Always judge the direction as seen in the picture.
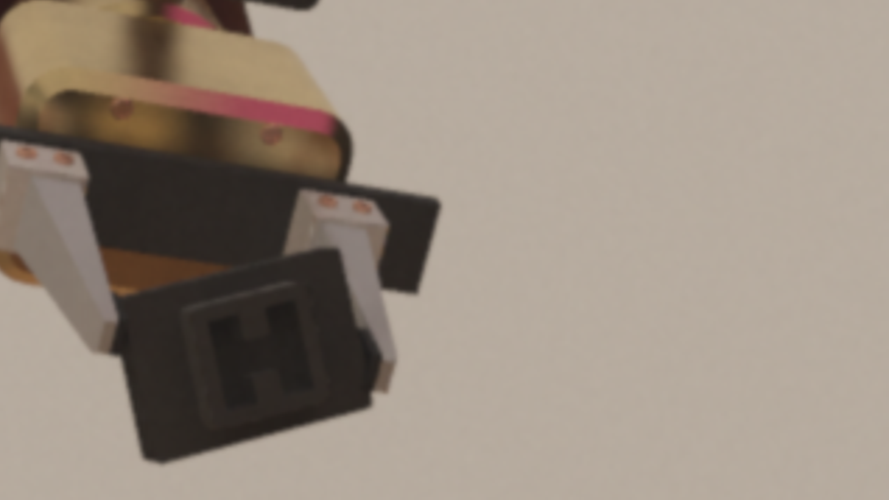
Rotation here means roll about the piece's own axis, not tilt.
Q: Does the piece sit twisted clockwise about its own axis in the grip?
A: No

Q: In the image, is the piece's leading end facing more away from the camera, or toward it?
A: Toward

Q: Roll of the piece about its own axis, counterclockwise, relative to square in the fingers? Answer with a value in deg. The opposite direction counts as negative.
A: 22
